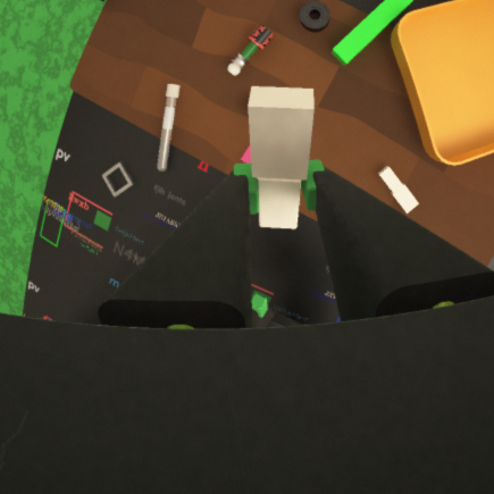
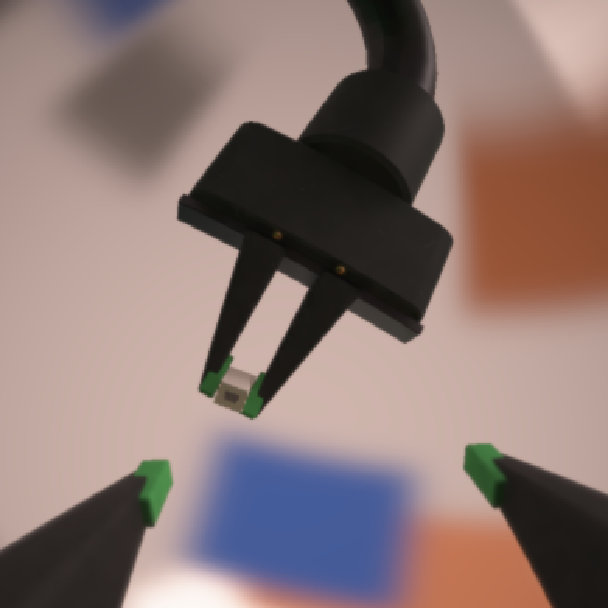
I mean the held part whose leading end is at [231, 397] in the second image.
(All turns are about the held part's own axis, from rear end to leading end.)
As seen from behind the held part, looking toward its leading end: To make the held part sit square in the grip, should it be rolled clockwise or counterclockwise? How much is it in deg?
counterclockwise, 7°

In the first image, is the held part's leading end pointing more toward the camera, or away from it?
away
